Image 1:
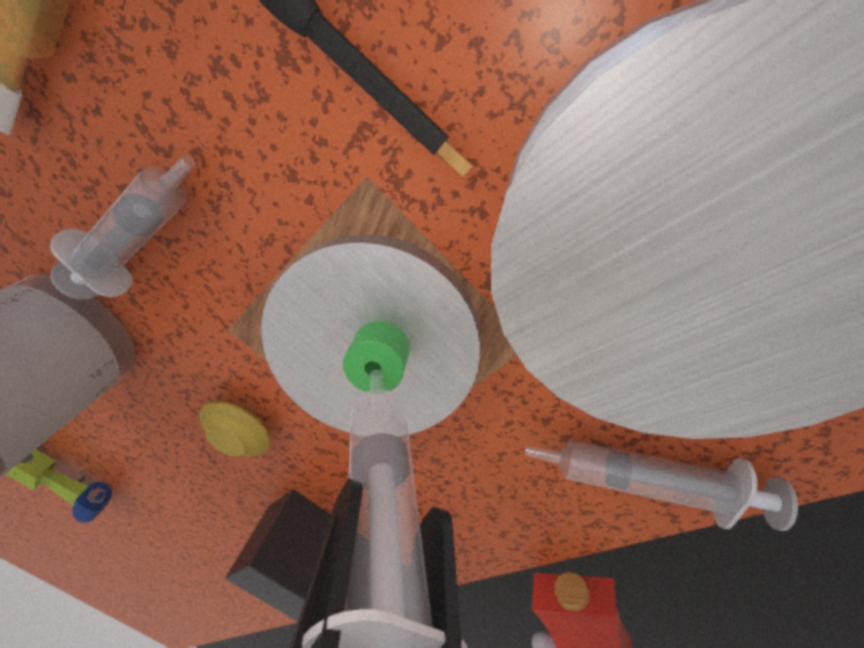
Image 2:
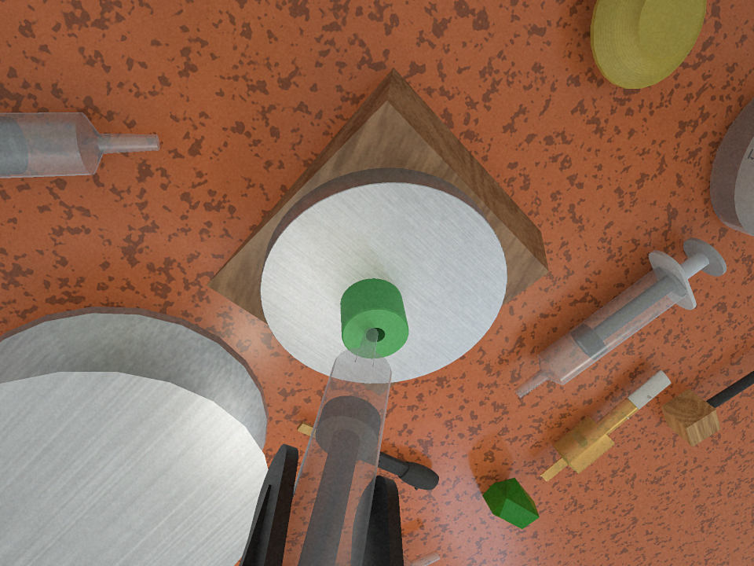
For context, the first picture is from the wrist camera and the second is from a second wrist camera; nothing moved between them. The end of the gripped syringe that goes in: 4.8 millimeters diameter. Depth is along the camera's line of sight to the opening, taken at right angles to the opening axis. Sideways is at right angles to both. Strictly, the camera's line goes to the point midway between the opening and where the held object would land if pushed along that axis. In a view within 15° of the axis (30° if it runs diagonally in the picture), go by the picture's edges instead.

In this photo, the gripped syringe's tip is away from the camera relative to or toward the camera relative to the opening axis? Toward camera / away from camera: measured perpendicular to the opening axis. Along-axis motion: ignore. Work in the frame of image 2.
toward
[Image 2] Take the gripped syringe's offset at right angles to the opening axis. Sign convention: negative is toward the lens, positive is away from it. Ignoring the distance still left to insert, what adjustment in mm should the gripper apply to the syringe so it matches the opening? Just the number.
1.7
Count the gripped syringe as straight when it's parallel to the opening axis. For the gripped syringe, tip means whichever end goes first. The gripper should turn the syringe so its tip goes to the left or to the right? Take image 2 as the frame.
So the tip goes to the left.
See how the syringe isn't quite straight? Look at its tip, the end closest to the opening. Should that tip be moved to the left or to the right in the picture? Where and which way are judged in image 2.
Left
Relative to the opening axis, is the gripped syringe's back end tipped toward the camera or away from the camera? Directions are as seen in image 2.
toward
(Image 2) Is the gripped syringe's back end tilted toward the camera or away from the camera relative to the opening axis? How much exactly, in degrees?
toward, 6°
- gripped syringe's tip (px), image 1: [376, 374]
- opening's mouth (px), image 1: [372, 368]
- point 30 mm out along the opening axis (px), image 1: [348, 432]
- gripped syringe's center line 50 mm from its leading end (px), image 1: [383, 517]
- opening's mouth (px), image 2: [375, 335]
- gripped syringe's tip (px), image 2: [371, 332]
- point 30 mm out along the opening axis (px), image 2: [386, 420]
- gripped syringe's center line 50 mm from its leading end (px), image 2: [334, 488]
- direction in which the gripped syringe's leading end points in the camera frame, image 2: [0.13, -0.50, 0.86]
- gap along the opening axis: 0.8 mm
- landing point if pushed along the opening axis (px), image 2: [371, 331]
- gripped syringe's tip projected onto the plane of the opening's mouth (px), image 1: [377, 373]
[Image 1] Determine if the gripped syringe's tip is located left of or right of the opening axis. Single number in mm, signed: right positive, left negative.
1.7
